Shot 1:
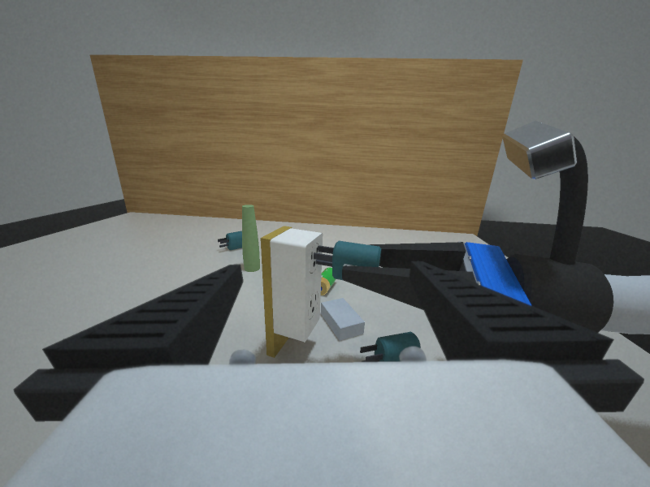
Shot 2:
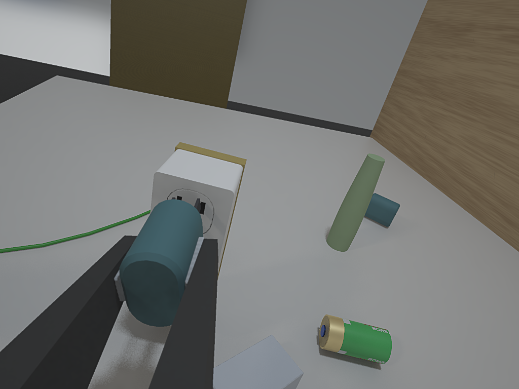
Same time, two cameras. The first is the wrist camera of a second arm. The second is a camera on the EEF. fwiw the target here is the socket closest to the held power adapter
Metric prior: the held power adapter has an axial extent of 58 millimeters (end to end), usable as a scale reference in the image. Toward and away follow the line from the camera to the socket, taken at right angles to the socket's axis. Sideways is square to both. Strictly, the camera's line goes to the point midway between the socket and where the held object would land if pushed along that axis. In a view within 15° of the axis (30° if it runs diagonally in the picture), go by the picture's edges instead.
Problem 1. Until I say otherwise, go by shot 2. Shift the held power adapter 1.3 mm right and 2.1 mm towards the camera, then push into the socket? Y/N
No. That move goes the wrong way. Tilt the held power adapter's rear end 4° left, pivoting on its tip. Roll it 12° clockwise, as seen from its rear end. Move the held power adapter 1.3 mm right and 2.1 mm away from the camera. Then push it straight in.
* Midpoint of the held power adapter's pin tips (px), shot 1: (316, 256)
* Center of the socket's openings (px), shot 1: (314, 258)
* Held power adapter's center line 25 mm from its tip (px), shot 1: (341, 260)
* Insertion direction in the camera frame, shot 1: [-0.94, -0.15, 0.31]
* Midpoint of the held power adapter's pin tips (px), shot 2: (187, 211)
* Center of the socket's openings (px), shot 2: (189, 213)
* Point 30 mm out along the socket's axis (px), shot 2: (170, 247)
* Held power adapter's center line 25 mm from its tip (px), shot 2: (175, 240)
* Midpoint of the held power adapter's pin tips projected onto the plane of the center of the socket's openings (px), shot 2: (188, 209)
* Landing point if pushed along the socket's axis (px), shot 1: (314, 256)
